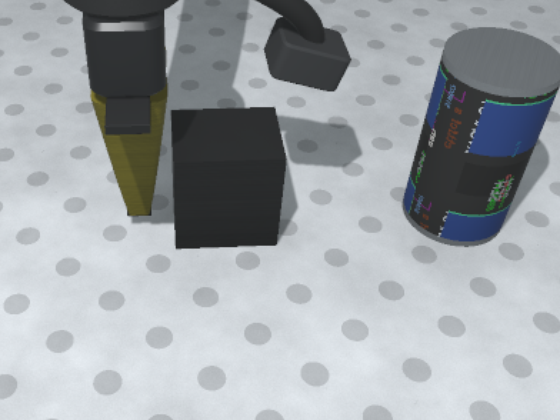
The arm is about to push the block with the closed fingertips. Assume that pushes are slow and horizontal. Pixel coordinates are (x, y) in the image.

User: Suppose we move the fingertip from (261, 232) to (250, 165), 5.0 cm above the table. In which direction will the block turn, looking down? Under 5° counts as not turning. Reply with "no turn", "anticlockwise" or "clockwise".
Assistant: anticlockwise

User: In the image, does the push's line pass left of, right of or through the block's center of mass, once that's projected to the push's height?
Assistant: Right of it

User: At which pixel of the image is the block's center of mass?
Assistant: (224, 178)
